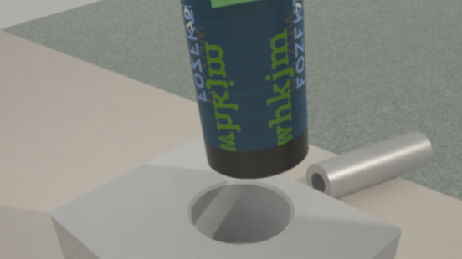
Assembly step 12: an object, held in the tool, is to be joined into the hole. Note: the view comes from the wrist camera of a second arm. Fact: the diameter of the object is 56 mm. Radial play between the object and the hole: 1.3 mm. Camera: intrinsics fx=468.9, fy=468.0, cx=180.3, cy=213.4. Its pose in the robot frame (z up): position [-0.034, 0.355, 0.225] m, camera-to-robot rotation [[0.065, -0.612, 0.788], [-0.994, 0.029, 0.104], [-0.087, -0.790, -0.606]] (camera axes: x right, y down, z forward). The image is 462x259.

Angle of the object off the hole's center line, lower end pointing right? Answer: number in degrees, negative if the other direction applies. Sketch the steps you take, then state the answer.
Lower end at (257, 156)
50 mm back along its center line: (248, 67)
If it were straight, that would be at (258, 68)
The difference has a component of 10.3 px left
At about 2.03 px/mm, that's 10.3 / 2.03 = 5.1 mm
Its top leans asin(5.1 / 50) = 6° that way, so its lower end points right
Final answer: 6

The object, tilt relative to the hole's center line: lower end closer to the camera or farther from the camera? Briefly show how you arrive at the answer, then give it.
If it were straight, the object would be seen about 59° from end-on
It's seen about 63° from end-on
Its top leans 63 - 59 = 4° farther from the camera, so its lower end points closer to the camera
Final answer: closer

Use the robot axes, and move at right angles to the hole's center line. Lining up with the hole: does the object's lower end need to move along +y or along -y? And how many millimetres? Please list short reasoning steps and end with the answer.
Move right ≈ -9.5 mm, along [-0.05, -1.00, 0.00]
Move farther from the camera ≈ -8.5 mm, along [1.00, -0.05, 0.00]
y: -9.5 × -1.0 + -8.5 × -0.05 = 9.9 mm
Final answer: +y, 9.9 mm

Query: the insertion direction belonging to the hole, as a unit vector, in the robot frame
[0.00, 0.00, -1.00]

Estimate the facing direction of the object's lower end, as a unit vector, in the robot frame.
[-0.08, -0.10, -0.99]

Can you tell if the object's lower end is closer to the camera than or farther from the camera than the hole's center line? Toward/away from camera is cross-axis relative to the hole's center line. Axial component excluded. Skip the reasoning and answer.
farther

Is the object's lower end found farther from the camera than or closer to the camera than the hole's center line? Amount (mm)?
farther, 8.5 mm

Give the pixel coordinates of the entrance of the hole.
(240, 209)

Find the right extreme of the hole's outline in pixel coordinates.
(291, 209)

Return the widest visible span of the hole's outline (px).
100 px

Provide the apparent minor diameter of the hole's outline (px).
60 px

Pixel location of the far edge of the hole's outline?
(241, 181)

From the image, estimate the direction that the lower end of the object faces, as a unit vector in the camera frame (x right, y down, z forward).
[0.18, 0.83, 0.53]

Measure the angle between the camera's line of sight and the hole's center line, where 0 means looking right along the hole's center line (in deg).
53°

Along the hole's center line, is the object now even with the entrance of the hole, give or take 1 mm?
no

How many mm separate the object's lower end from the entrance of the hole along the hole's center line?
30.9 mm

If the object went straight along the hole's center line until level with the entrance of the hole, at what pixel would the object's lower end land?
(256, 200)

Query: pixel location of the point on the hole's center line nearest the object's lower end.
(239, 164)
